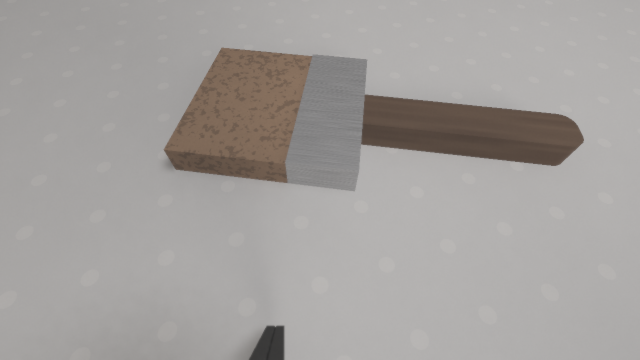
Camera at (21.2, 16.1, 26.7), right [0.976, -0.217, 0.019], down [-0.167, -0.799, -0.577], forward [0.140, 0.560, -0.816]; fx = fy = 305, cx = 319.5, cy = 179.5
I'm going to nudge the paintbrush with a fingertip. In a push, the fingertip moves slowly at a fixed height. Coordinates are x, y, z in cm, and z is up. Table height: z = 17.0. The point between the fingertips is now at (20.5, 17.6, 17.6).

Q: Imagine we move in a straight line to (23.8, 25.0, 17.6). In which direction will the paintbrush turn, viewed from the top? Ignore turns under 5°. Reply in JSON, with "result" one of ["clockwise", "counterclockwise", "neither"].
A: {"result": "neither"}

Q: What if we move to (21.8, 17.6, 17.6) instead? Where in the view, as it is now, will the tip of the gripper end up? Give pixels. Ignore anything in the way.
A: (324, 328)

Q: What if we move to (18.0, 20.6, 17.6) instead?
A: (182, 251)

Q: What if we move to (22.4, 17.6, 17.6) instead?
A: (342, 322)

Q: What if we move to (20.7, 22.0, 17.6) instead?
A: (265, 198)
